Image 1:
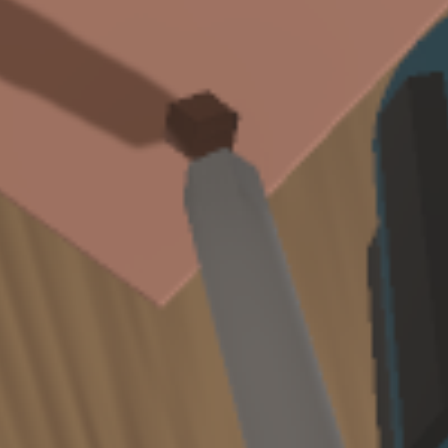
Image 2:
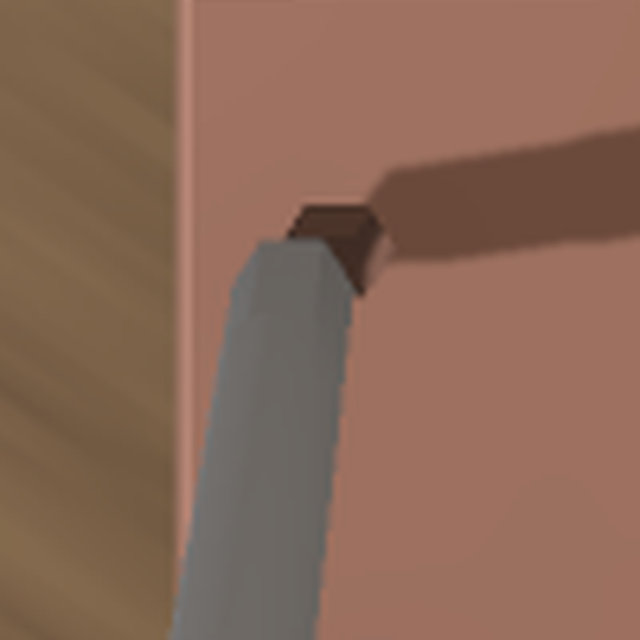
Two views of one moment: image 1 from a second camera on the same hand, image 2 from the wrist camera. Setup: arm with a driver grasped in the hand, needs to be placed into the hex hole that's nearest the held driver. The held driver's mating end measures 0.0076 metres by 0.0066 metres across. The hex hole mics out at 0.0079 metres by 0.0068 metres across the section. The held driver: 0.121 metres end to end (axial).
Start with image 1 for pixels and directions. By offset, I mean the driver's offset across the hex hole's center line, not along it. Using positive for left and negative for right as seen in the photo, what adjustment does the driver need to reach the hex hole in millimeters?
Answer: +2.0 mm
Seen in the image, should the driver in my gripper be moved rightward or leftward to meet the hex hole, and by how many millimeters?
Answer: Leftward, 2.0 mm
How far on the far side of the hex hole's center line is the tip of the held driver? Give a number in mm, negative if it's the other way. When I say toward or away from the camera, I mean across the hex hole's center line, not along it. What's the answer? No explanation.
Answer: 2.5
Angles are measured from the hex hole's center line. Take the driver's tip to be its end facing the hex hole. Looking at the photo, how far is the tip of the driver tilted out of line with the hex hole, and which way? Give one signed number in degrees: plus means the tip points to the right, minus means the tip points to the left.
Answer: -9.1°
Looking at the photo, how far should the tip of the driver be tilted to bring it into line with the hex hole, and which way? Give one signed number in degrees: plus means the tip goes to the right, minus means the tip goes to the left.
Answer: 9.1°
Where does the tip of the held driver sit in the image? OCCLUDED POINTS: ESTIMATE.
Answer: (219, 181)
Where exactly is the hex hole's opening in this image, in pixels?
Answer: (200, 127)
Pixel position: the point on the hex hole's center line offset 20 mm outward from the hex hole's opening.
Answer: (195, 228)
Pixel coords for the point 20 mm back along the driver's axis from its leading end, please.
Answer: (250, 292)
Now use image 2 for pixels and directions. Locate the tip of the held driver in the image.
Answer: (294, 281)
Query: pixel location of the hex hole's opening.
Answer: (335, 251)
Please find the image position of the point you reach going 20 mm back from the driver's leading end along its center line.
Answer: (268, 459)
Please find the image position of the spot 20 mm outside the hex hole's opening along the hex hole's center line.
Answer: (362, 398)
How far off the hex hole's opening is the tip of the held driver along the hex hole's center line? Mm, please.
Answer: 6.0 mm
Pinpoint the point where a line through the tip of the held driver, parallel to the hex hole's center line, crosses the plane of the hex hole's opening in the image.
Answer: (287, 240)
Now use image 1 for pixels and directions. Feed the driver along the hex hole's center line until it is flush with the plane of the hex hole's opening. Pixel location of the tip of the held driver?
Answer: (220, 152)
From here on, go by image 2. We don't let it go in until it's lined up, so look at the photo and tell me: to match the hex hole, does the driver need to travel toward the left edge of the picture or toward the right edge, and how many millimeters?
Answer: Toward the right edge, 2.9 mm
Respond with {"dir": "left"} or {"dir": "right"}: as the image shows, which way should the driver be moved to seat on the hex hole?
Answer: {"dir": "right"}
